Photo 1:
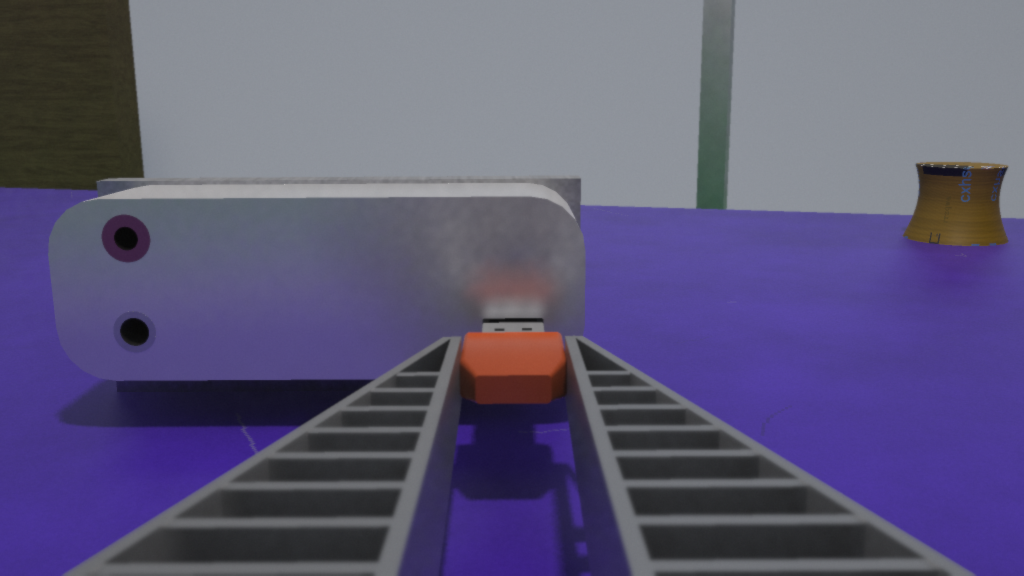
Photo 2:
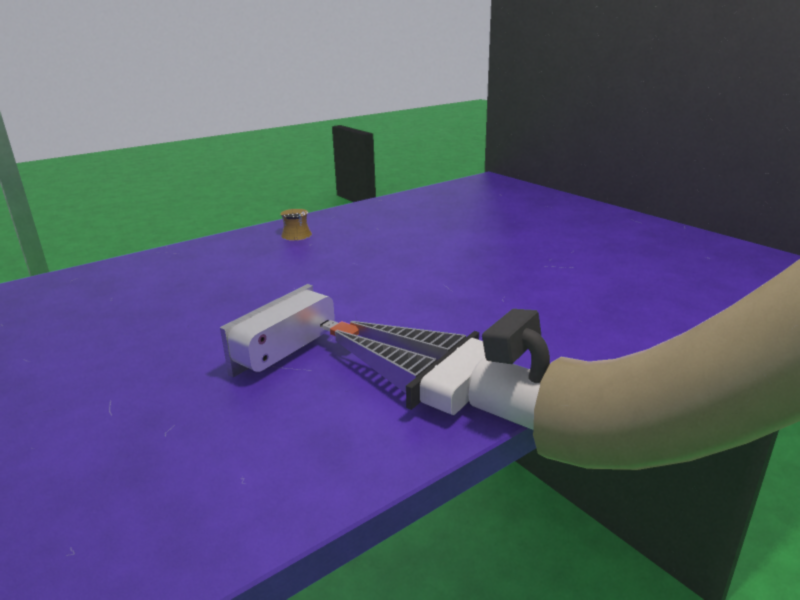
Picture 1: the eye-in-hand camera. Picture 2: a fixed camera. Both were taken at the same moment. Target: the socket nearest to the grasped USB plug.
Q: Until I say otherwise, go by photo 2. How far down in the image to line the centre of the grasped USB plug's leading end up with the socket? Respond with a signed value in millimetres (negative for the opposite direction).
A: 0.0
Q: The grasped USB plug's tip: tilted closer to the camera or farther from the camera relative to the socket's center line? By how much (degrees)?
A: 0 deg
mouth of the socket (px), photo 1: (513, 329)
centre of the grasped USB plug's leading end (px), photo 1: (513, 333)
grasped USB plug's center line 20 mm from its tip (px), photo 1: (513, 361)
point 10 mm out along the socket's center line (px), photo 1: (513, 342)
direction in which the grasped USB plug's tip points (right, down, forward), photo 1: [0.00, -0.21, 0.98]
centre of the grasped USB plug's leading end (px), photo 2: (326, 324)
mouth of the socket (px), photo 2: (324, 323)
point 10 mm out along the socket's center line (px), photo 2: (332, 326)
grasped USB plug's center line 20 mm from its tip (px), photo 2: (342, 330)
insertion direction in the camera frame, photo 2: [-0.81, -0.24, 0.53]
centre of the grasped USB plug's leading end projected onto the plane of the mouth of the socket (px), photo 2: (324, 323)
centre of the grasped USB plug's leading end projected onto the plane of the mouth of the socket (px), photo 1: (513, 329)
